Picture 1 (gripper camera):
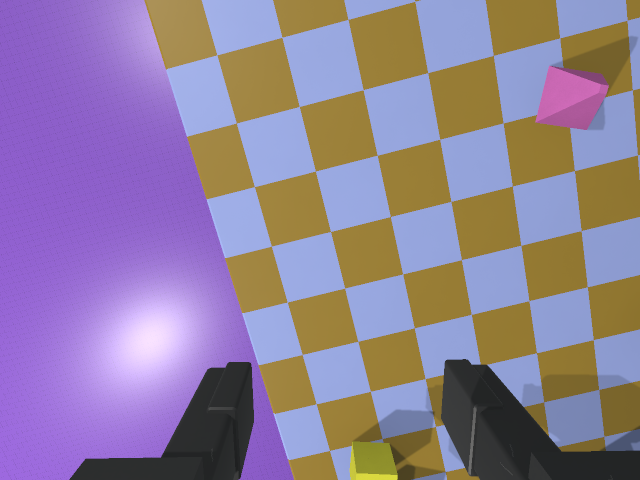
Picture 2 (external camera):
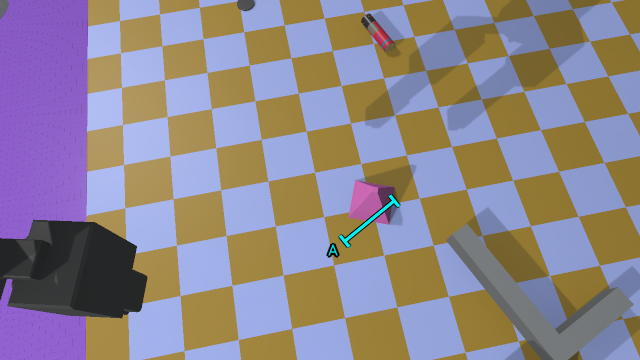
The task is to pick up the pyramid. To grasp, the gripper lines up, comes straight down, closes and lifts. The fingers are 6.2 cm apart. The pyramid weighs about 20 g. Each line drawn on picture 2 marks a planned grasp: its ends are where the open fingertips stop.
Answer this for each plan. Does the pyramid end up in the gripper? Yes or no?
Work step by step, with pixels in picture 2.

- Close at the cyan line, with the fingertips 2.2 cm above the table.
Open fingertips: (344, 241) and (394, 200)
Way in: clear.
The fingers overlap it by 0.7 cm from their tips.
They only catch its edge, so the first finger pushes it aside.
Answer: No
